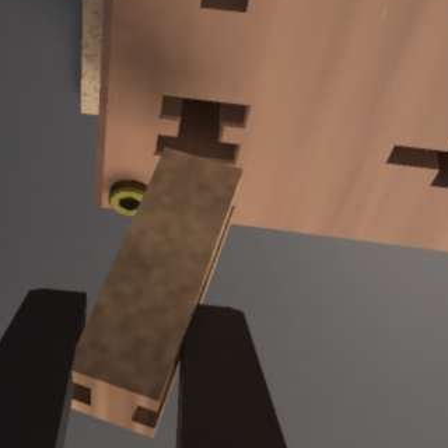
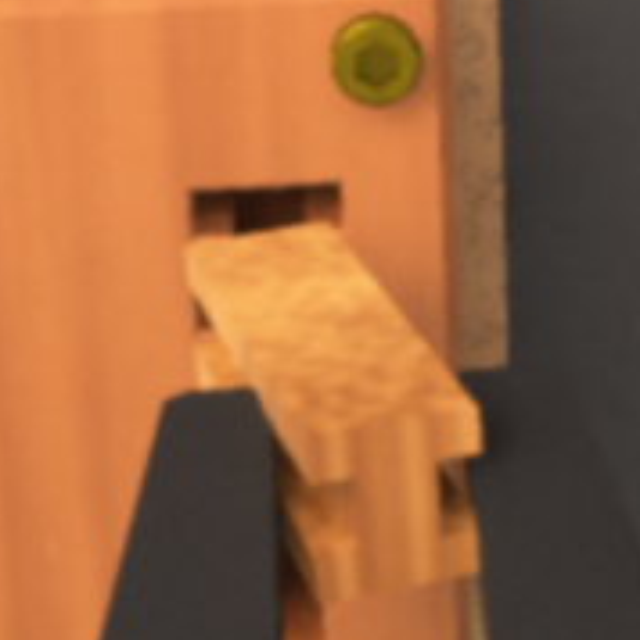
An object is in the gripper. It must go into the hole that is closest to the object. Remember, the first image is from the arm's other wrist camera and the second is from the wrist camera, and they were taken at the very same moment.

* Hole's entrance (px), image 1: [199, 131]
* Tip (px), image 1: [199, 183]
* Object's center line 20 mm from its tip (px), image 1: [148, 311]
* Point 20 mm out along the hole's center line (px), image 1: [188, 254]
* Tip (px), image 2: [262, 301]
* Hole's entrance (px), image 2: [270, 259]
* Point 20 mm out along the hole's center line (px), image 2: [275, 376]
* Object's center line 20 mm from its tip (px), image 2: [340, 419]
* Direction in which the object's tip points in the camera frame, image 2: [-0.26, -0.21, 0.94]
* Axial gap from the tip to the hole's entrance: 8.6 mm
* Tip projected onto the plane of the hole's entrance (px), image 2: [261, 255]
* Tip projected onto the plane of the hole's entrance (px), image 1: [203, 134]

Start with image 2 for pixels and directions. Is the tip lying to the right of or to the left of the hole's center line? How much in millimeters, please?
0.7 mm left

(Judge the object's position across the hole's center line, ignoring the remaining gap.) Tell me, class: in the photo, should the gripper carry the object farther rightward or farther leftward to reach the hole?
It should carry it farther rightward.

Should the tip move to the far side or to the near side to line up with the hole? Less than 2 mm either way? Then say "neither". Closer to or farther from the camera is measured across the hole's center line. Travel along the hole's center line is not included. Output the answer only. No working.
neither

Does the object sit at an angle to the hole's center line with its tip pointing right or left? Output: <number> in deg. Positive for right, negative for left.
-13.0

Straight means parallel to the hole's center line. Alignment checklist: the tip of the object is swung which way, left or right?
left
